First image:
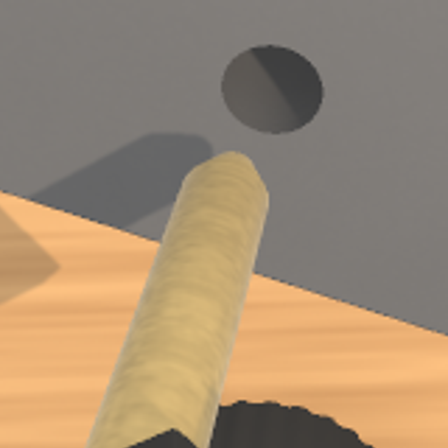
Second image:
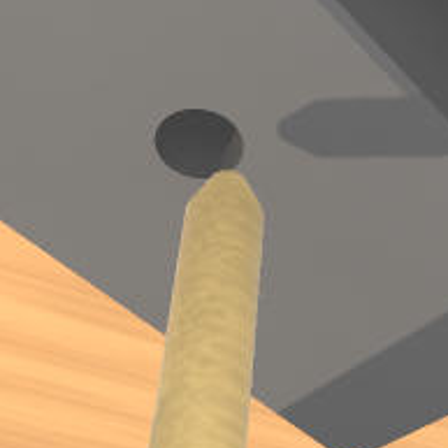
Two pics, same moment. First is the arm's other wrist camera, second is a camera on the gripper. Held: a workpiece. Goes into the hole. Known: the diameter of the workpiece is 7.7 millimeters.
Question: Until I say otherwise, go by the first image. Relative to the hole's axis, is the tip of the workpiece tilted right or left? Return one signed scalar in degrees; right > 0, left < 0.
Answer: 2

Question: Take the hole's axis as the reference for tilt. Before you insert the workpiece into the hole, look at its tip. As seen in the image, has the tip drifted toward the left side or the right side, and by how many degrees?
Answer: The right side, 2 degrees

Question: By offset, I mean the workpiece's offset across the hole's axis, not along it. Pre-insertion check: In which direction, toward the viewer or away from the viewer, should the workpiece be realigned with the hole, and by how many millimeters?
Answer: Toward the viewer, 3.9 mm

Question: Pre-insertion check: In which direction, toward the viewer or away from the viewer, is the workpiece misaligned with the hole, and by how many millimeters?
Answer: Away from the viewer, 3.9 mm

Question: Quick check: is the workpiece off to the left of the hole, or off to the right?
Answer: It's off to the left.

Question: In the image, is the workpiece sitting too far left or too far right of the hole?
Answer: Left

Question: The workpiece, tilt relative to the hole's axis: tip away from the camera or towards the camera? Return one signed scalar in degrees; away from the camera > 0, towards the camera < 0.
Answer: 1
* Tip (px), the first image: [233, 169]
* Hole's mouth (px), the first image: [272, 90]
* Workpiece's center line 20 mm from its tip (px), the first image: [190, 310]
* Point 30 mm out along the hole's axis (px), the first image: [226, 297]
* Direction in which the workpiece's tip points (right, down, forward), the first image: [0.09, -0.51, 0.86]
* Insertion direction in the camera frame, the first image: [0.07, -0.54, 0.84]
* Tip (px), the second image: [228, 184]
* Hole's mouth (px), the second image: [199, 144]
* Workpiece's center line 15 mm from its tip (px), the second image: [215, 296]
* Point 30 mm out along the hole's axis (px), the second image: [161, 359]
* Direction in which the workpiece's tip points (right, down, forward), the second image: [-0.02, -0.72, 0.69]
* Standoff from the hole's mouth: 8.4 mm
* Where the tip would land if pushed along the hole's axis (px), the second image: [235, 133]
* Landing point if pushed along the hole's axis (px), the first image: [245, 120]
